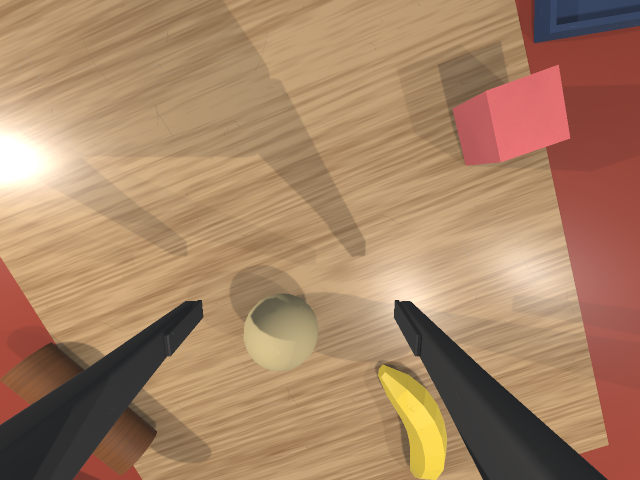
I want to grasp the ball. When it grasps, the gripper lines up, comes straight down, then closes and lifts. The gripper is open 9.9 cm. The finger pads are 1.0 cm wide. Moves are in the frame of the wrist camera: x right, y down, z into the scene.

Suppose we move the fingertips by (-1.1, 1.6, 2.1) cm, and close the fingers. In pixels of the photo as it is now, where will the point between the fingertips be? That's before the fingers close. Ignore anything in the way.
(282, 327)

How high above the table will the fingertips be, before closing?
2.7 cm

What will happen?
It's held firmly, and lifts cleanly.

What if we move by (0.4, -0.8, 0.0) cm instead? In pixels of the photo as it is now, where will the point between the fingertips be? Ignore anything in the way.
(307, 293)
